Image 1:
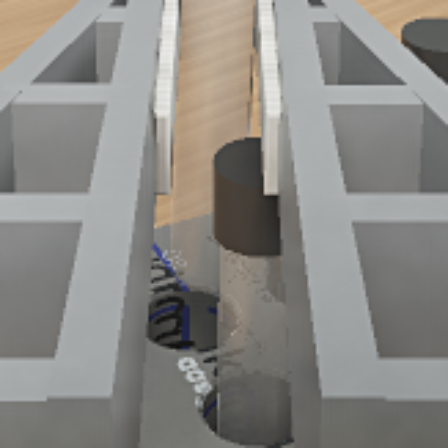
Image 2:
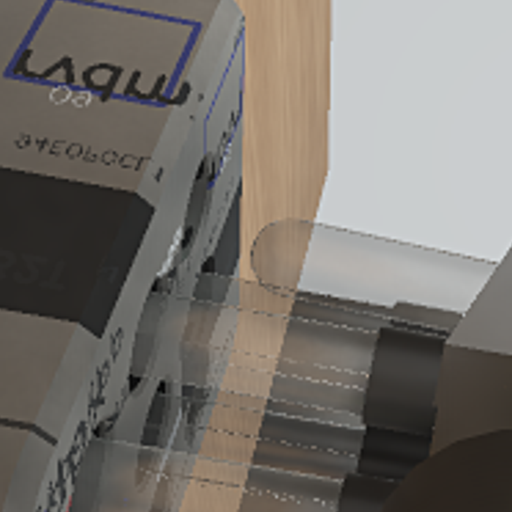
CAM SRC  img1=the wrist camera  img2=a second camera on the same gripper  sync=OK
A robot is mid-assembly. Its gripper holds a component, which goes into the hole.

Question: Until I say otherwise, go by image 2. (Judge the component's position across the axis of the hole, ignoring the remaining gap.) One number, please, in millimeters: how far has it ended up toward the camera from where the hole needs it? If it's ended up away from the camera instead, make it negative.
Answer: +2 mm

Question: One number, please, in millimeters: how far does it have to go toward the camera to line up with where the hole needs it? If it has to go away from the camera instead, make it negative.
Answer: -2 mm

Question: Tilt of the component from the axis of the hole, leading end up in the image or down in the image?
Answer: Up

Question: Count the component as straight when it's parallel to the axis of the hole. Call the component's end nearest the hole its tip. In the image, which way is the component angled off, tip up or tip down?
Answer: Tip up
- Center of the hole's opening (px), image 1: (188, 316)
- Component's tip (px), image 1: (204, 284)
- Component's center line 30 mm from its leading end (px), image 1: (216, 49)
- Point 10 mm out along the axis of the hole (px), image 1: (188, 243)
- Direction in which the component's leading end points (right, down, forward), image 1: [-0.05, 0.95, 0.32]
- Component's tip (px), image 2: (252, 248)
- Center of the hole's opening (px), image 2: (198, 208)
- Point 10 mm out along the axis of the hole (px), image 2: (291, 225)
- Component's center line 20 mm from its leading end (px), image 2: (438, 289)
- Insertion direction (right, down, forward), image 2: [-0.98, -0.19, -0.07]
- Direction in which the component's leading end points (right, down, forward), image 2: [-0.97, -0.22, -0.08]
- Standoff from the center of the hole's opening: 7 mm
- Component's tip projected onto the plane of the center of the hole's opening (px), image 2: (188, 236)
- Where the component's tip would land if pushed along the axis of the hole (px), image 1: (204, 334)
